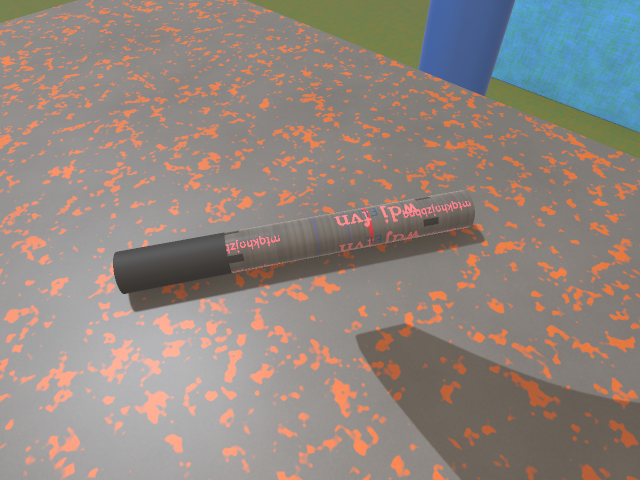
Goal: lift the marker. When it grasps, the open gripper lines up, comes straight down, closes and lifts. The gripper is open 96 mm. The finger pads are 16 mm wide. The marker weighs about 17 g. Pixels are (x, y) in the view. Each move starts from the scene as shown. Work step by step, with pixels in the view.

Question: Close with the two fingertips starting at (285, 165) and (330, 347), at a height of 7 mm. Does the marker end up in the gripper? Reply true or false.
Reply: Way in: clear.
The fingers overlap it by 9 mm from their tips.
Width at the pads: 16 mm
Once gripped, the pads press on it head-on.
Weight: about 17 g
Center of mass: (302, 239), 1 mm horizontally from the middle of where it's gripped
The pads can hold that.
Answer: true

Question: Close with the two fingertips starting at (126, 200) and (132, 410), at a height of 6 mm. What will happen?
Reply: Way in: clear.
The fingers overlap it by 11 mm from their tips.
Width at the pads: 16 mm
Once gripped, the pads press on it head-on.
Weight: about 17 g
Center of mass: (302, 239), 66 mm horizontally from the middle of where it's gripped
The pads can hold that.
Answer: It's held firmly, and lifts cleanly.

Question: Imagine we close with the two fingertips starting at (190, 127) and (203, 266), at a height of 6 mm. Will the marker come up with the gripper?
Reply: Way in: a finger hits the marker at (214, 248).
Answer: No.

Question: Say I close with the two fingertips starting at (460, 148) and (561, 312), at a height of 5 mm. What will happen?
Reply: Way in: clear.
Between the pads: nothing. They close 7 mm to the side of it.
Answer: The fingers miss it, and close on air.

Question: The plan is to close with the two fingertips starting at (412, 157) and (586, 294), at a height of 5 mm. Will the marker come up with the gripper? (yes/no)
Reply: Way in: clear.
The fingers overlap it by 11 mm from their tips.
They only catch its edge, so the first finger pushes it aside.
Answer: no
